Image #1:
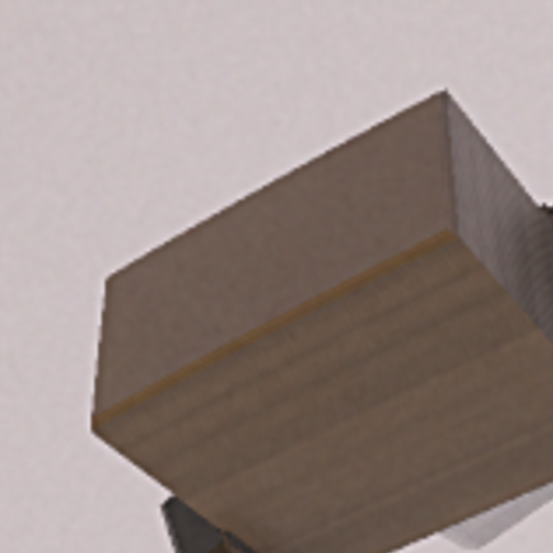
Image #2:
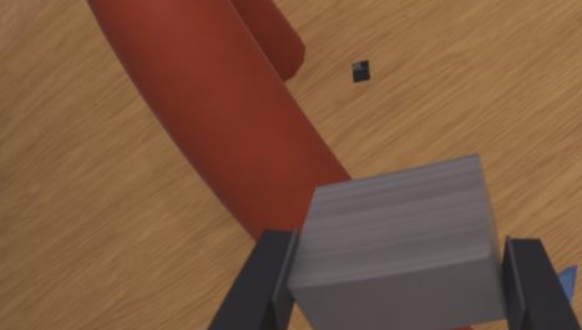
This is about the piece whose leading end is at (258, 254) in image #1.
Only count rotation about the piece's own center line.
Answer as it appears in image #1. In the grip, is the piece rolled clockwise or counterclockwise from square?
clockwise
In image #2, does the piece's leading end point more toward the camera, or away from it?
away
